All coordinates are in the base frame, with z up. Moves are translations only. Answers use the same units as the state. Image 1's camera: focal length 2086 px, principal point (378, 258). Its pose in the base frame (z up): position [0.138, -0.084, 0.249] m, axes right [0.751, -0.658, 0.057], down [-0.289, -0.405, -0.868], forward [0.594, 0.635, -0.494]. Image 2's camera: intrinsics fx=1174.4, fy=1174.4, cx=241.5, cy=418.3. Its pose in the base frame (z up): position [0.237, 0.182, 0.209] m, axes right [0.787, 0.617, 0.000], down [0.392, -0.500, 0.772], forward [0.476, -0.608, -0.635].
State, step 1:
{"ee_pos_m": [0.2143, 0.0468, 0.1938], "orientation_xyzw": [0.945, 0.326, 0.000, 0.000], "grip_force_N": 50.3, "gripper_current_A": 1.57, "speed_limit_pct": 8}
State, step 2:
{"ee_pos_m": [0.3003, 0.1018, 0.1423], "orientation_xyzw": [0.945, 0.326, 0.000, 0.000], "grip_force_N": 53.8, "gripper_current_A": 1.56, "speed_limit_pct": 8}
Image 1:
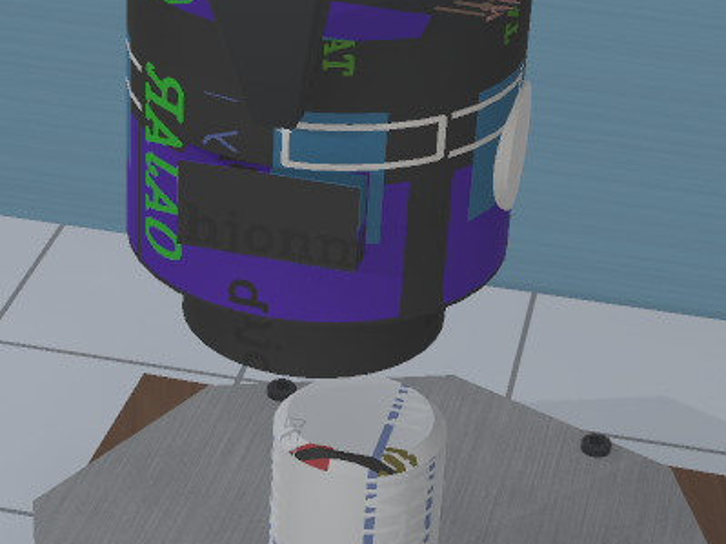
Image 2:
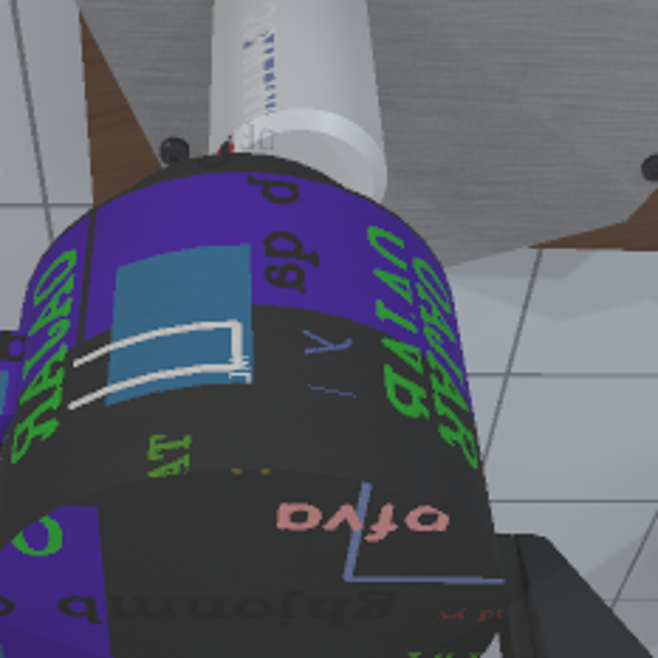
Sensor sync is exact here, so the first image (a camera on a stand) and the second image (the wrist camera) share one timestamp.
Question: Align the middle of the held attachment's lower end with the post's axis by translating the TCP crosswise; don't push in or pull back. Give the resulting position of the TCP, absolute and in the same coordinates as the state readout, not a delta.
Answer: [0.3108, 0.1022, 0.1423]

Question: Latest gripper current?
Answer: 1.56 A
